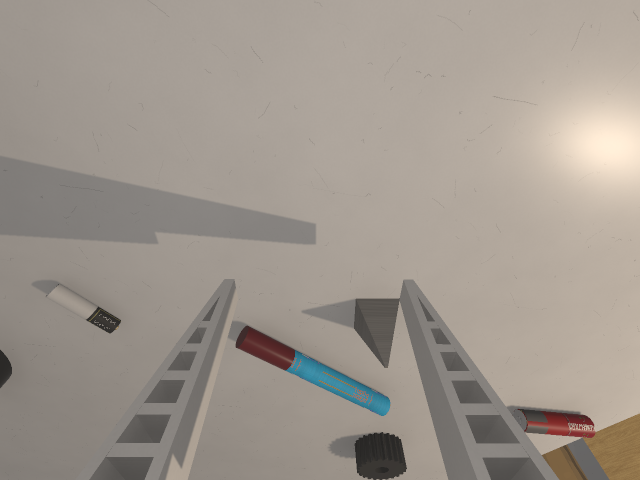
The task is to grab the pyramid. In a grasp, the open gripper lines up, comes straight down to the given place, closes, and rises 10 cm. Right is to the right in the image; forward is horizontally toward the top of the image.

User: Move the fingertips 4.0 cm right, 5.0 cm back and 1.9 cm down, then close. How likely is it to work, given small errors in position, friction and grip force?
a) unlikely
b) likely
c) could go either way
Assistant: b

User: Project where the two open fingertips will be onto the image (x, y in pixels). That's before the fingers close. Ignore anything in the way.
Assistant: (318, 328) and (446, 328)

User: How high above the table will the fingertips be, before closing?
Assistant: 2.0 cm

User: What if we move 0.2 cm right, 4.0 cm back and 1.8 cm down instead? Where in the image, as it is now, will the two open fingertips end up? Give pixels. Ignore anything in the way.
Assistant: (256, 318) and (388, 318)

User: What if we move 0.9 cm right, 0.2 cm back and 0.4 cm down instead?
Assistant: (257, 286) and (418, 286)

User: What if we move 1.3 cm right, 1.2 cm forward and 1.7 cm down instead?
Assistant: (265, 248) and (422, 249)

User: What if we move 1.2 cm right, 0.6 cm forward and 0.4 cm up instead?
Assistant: (259, 285) and (432, 286)

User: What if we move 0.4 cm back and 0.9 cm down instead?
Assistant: (241, 282) and (396, 283)
